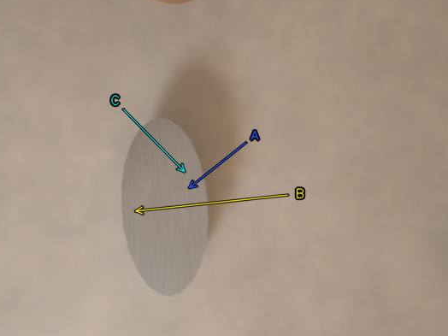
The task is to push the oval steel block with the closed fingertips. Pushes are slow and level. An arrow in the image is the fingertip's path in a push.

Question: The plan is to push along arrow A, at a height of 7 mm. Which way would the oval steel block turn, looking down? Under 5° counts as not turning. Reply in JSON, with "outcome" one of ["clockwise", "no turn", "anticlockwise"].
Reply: {"outcome": "no turn"}
